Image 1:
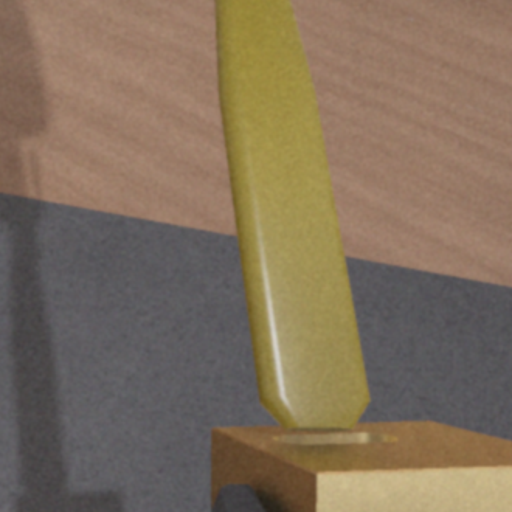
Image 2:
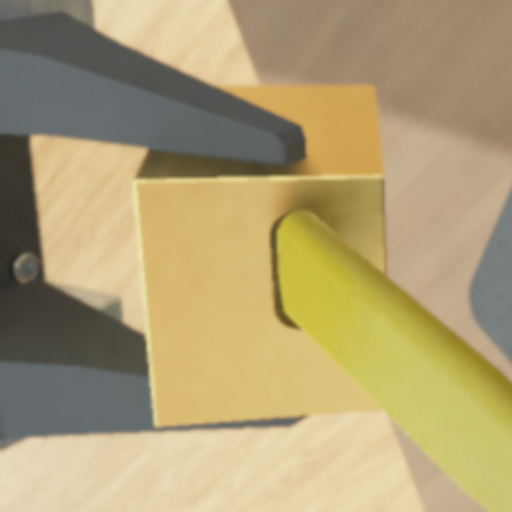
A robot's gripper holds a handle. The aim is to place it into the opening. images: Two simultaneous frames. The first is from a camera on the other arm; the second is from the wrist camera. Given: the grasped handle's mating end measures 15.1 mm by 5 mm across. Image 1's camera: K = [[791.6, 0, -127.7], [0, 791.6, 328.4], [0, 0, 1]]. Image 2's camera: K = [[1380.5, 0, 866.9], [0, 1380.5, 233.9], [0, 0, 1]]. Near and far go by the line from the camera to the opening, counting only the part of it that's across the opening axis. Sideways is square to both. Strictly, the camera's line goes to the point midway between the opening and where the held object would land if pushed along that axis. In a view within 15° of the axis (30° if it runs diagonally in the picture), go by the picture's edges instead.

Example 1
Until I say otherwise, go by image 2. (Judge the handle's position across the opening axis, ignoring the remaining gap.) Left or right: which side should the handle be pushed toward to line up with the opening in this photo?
right
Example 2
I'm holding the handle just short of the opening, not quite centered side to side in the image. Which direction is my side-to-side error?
Leftward.
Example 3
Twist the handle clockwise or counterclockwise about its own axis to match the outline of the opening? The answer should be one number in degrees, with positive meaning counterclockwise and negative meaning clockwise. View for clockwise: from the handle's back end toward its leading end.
0
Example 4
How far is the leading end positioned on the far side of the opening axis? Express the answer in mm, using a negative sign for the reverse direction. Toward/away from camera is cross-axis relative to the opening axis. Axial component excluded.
-2.8
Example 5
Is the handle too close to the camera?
Yes.
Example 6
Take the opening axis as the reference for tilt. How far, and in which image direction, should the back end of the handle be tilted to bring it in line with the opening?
22° to the left
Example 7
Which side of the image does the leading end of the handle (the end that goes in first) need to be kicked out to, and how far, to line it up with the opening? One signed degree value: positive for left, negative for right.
-22°
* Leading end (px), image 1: (318, 429)
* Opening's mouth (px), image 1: (335, 438)
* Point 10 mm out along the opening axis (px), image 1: (335, 368)
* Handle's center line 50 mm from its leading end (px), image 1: (270, 121)
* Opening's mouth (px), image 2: (298, 271)
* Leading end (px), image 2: (289, 255)
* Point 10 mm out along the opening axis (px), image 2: (296, 298)
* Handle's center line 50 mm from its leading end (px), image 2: (461, 412)
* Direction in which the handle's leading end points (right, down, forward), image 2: [-0.65, -0.32, 0.69]
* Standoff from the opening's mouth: 1.6 mm
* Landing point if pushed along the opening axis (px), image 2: (290, 251)
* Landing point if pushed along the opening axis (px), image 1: (318, 440)
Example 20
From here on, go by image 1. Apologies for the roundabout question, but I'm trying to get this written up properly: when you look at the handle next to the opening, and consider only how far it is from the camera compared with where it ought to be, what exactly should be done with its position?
Move it farther from the camera
